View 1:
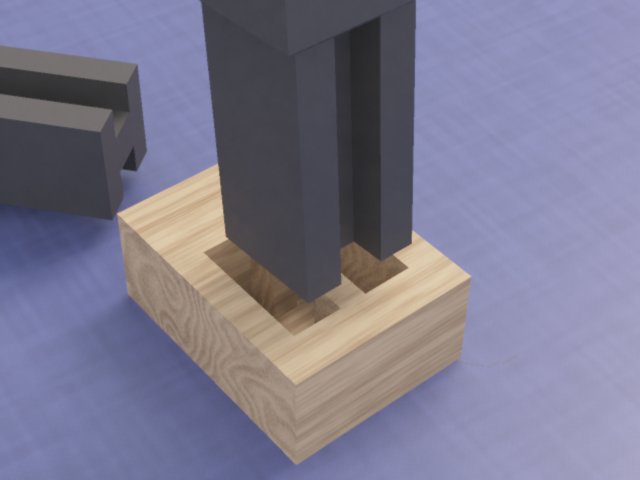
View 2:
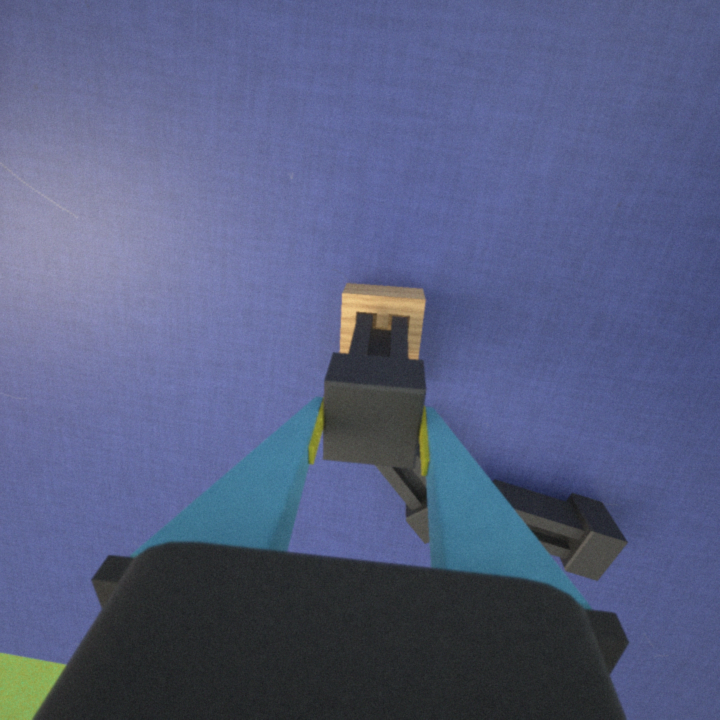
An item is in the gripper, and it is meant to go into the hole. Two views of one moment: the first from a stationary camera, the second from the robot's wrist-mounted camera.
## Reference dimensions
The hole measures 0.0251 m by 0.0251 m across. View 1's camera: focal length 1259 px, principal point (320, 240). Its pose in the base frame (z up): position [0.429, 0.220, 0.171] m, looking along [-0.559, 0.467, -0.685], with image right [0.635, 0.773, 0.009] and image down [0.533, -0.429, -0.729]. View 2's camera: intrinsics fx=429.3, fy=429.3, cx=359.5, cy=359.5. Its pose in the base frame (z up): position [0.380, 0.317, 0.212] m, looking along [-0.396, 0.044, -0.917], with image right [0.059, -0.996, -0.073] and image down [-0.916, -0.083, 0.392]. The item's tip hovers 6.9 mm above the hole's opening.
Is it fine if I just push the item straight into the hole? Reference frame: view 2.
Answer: No. Tilt the item's rear end 4.4° nearer to the camera, pivoting on its tip. Move the item 3 mm further from the camera. Then guide it straight in.
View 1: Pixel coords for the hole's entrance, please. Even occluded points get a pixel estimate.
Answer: (305, 260)
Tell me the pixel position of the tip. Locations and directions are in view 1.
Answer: (318, 240)
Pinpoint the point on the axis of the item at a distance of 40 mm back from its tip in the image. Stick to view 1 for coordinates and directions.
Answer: (308, 29)
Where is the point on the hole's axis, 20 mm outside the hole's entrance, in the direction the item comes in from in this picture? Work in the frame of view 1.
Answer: (305, 170)
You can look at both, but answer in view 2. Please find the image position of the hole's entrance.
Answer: (380, 338)
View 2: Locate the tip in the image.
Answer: (380, 337)
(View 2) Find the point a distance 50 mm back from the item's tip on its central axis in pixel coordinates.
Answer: (374, 396)
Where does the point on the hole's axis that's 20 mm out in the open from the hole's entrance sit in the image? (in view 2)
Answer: (379, 355)
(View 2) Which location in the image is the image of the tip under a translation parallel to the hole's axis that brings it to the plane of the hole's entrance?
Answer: (381, 332)
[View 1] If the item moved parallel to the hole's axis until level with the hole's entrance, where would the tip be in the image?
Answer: (317, 269)
